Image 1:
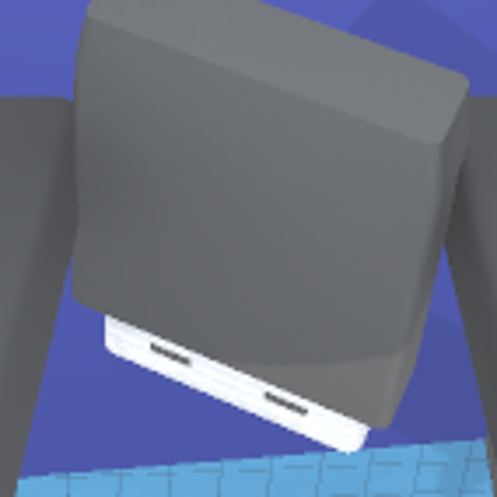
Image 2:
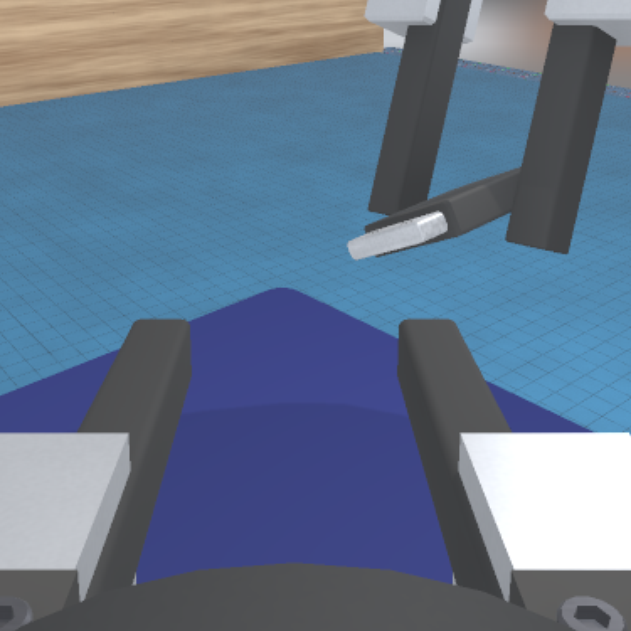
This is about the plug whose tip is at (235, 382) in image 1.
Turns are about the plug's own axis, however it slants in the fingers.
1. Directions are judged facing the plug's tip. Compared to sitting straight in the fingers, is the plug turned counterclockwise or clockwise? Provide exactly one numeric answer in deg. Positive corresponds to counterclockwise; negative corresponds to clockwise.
23
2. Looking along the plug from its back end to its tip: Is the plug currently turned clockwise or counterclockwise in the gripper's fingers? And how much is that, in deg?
Clockwise, 23°
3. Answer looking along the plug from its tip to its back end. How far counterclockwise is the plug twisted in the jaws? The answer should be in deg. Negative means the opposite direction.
23
